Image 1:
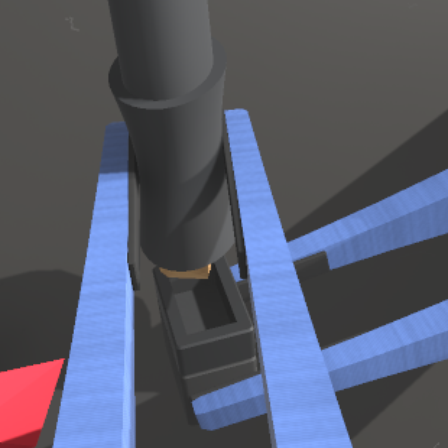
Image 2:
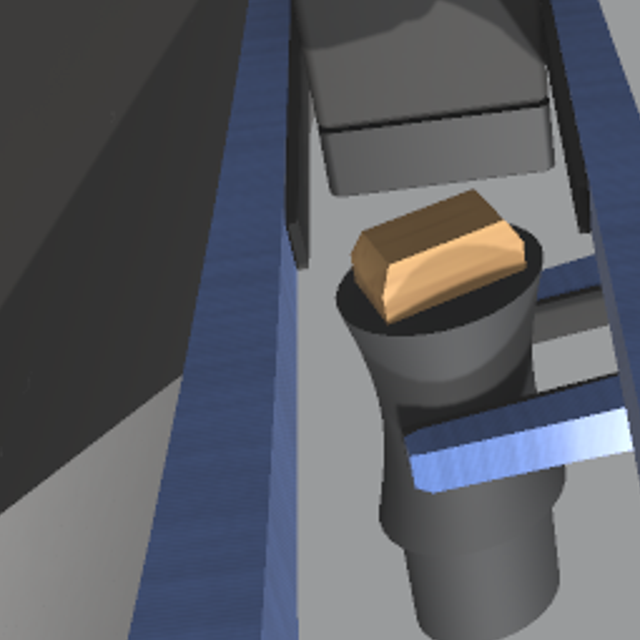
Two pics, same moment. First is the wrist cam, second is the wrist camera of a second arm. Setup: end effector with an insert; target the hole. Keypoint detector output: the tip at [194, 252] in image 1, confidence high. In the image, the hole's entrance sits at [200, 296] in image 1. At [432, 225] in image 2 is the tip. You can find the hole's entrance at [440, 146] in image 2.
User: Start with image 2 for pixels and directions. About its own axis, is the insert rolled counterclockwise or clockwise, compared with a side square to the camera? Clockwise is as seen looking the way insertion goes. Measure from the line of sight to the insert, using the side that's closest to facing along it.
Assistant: clockwise

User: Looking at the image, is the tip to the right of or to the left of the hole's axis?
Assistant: left

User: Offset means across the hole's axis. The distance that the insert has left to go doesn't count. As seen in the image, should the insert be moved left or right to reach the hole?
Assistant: Right

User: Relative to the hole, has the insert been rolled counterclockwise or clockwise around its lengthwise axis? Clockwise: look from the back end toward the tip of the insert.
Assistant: clockwise

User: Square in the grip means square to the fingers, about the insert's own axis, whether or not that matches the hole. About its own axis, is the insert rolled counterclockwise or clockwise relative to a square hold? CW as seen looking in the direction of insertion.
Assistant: clockwise
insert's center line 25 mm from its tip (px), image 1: [178, 142]
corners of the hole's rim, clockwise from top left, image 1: [167, 271], [213, 260], [237, 322], [186, 334]
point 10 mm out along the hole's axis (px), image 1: [195, 257]
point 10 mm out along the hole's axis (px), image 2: [451, 225]
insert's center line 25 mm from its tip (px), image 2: [459, 401]
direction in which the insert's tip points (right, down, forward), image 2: [-0.10, -0.85, -0.52]
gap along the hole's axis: 9.6 mm
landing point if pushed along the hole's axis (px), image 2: [421, 149]
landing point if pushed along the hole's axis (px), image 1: [199, 288]

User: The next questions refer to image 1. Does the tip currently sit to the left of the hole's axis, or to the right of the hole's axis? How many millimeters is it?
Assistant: 0.2 mm left

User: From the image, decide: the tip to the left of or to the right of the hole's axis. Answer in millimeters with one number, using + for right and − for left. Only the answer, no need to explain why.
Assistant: -0.2

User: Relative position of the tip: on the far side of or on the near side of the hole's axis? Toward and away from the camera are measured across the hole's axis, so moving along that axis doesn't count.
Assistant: far side

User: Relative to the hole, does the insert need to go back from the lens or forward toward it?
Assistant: Forward toward the lens, 1.9 mm.
